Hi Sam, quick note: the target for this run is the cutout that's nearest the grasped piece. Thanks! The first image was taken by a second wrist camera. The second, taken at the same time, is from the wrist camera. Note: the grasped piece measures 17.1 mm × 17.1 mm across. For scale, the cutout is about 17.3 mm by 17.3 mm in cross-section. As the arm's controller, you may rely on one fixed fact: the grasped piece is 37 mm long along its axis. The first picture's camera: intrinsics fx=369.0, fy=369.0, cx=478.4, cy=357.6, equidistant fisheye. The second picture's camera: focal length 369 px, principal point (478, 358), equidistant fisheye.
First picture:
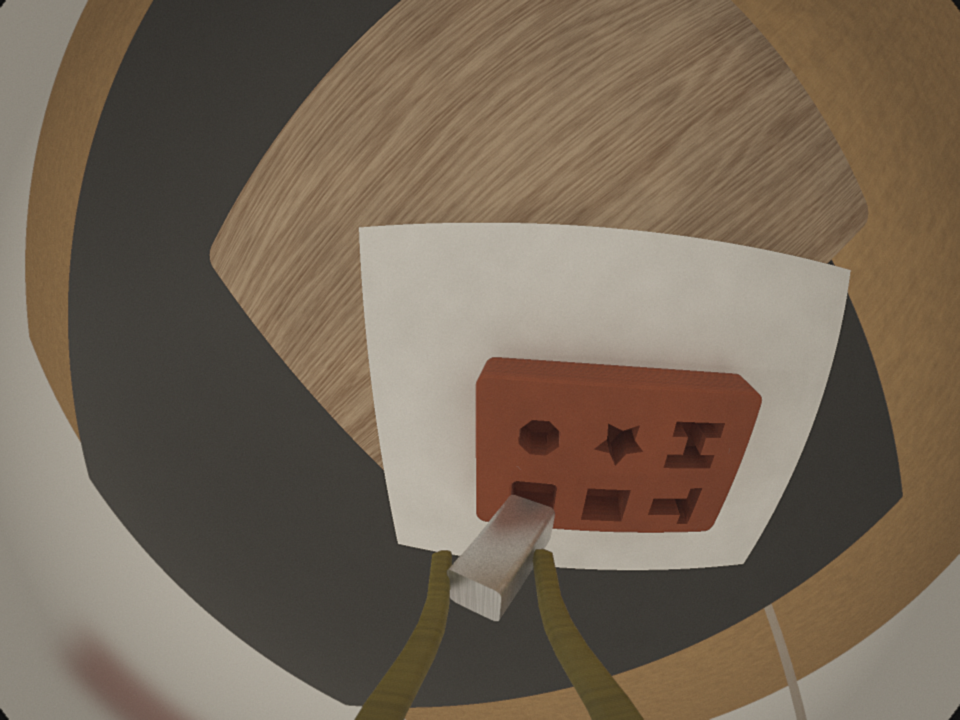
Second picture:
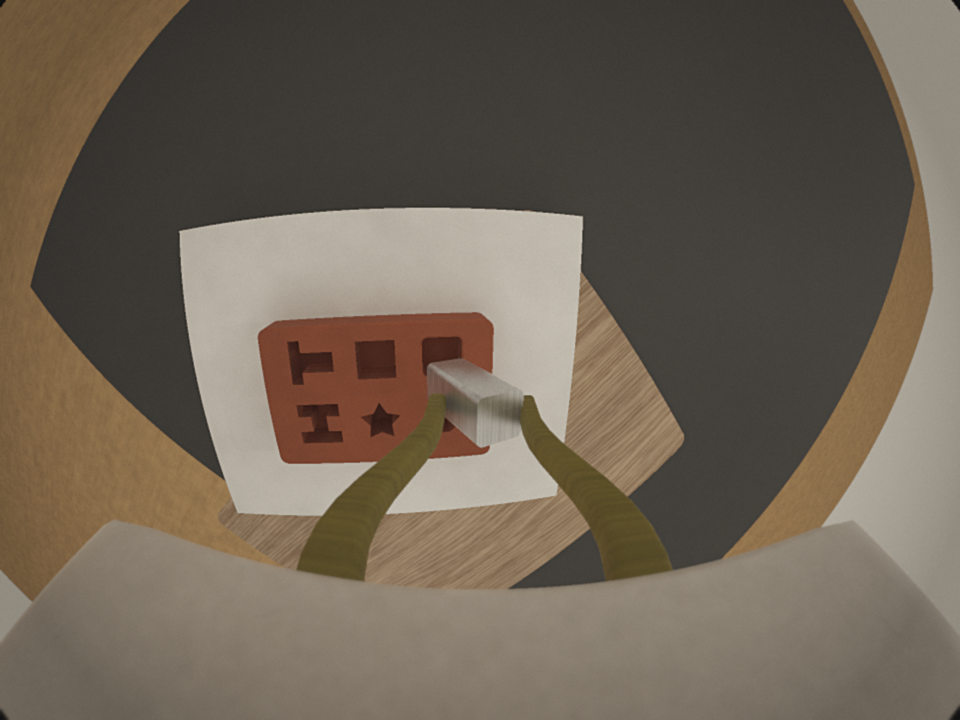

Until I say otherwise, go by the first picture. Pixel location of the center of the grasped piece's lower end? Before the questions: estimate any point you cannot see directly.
(530, 518)

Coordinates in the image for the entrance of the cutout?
(532, 500)

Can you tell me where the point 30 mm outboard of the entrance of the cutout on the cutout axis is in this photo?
(525, 560)

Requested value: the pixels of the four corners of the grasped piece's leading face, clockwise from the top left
(509, 493), (555, 508), (549, 542), (506, 526)

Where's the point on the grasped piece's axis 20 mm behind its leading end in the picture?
(502, 557)

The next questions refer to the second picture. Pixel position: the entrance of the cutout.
(442, 357)

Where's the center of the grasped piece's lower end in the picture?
(447, 381)

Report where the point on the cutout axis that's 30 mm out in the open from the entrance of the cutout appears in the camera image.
(451, 382)

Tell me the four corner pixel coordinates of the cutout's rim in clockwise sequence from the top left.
(421, 338), (462, 336), (462, 375), (422, 377)

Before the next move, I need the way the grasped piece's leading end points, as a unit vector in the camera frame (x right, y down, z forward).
[-0.52, -0.26, 0.82]

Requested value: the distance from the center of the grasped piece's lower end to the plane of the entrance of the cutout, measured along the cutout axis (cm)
1.5

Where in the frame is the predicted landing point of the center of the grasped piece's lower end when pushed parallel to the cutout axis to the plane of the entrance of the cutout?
(443, 368)

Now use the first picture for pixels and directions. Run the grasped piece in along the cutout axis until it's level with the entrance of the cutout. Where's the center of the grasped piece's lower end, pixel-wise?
(533, 490)

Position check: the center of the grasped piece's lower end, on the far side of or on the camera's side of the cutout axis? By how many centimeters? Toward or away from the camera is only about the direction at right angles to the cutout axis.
0.5 cm to the camera's side

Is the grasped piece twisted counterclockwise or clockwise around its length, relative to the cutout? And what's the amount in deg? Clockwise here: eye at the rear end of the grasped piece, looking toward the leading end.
0 degrees

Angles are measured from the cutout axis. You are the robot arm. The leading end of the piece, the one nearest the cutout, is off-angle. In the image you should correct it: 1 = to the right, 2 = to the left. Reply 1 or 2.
2

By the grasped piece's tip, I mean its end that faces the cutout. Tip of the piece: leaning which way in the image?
Right
